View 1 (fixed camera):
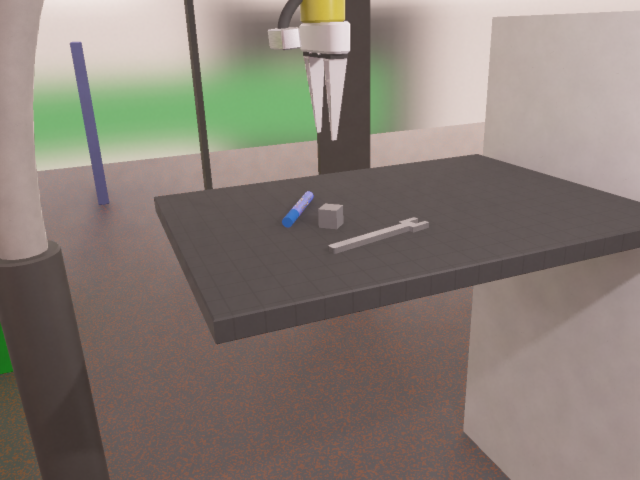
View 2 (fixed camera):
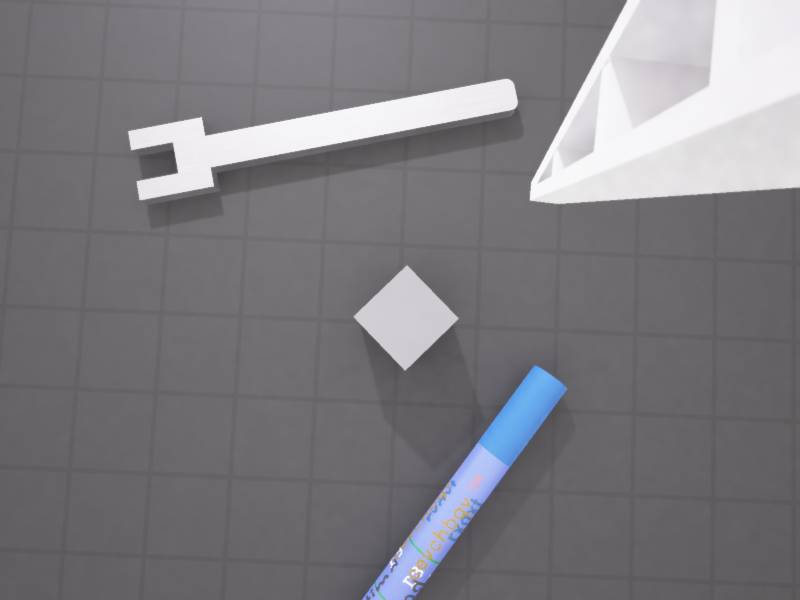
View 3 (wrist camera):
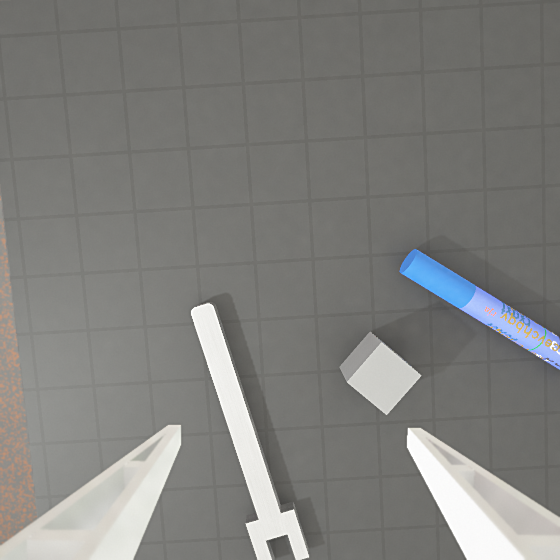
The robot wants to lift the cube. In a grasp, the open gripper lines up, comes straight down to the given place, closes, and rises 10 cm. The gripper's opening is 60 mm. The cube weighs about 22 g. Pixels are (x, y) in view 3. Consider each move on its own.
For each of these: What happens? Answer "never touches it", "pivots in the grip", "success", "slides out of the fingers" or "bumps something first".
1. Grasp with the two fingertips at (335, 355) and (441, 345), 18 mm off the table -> slides out of the fingers
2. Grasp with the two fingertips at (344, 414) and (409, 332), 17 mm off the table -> success
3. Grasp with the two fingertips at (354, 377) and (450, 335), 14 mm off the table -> bumps something first
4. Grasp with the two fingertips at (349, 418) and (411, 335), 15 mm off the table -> success
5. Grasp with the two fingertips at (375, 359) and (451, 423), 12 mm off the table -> bumps something first
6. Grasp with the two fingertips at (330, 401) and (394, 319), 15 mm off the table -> success
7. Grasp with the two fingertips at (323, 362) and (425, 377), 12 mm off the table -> success
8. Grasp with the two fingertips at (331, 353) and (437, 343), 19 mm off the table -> slides out of the fingers
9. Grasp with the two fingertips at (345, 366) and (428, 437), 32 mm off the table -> never touches it
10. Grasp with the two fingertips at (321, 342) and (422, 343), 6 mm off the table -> slides out of the fingers
